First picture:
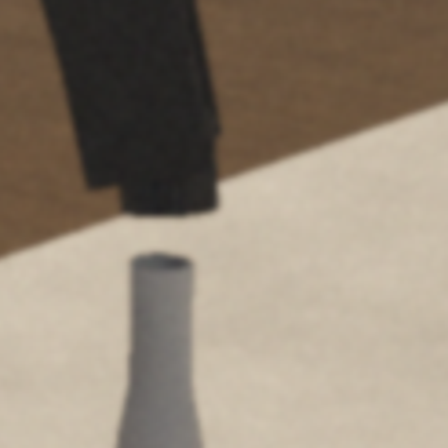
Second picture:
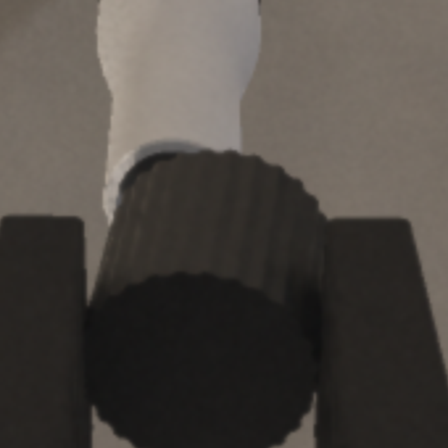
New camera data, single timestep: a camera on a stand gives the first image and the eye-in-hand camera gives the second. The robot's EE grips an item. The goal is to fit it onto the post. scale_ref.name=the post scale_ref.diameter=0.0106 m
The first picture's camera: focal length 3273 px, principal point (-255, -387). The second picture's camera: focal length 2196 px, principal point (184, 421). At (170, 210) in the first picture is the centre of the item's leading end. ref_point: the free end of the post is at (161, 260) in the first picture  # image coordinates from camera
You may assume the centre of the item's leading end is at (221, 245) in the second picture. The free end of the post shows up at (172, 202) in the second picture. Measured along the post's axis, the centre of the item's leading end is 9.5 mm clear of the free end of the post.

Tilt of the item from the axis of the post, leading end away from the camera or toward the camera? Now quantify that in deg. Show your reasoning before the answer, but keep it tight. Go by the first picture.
If it were straight, the item would be seen about 74° from end-on
It's seen about 81° from end-on
Its rear end leans 81 - 74 = 7° away from the camera, so its leading end points toward the camera
=> 7° toward
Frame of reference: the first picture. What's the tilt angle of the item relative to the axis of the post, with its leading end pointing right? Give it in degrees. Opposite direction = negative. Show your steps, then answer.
Leading end at (170, 210)
10 mm back along its center line: (166, 148)
If it were straight, that would be at (171, 149)
The difference has a component of 4.7 px left
At about 6.24 px/mm, that's 4.7 / 6.24 = 0.8 mm
Its rear end leans asin(0.8 / 10) = 5° that way, so its leading end points right
=> 5
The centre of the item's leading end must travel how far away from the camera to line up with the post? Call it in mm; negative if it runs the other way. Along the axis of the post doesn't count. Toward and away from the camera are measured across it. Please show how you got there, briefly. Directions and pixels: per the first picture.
The first picture: leading end at (170, 210), post at (161, 260)
The second picture: leading end at (221, 245), post at (172, 202)
Let g be the gap along the axis, d the offset away from the first picture's camera, and s the offset to the right in the first picture
s ≈ 1.2 mm
In the first picture it looks 8.1 mm out along the axis: 0.96 g + 0.29 d = 8.1
In the second picture it looks 3.6 mm across the axis (right is positive): -1.0 d - 0.09 s = 3.6
Solving: g = 9.6 mm, d = -3.7 mm
=> 3.7
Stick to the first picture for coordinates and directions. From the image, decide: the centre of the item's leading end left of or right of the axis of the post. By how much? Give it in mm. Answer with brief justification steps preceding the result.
Leading end at (170, 210), post at (161, 260)
Gap along the axis ≈ 9.5 mm
Pushed straight on, it lands at (169, 267)
Its miss has a component of 7.7 px right
Scale that way ≈ 6.2 px/mm
Offset = 7.7 / 6.2 = 1.2 mm
=> 1.2 mm right
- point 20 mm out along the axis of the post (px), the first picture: (163, 140)
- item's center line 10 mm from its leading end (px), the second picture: (205, 325)
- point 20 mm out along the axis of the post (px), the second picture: (168, 337)
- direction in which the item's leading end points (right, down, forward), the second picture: [0.12, -0.61, 0.79]
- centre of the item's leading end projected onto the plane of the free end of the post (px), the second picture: (221, 185)
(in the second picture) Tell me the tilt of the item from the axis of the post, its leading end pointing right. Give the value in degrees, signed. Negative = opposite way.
6
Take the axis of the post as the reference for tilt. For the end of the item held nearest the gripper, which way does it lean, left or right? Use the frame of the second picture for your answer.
left
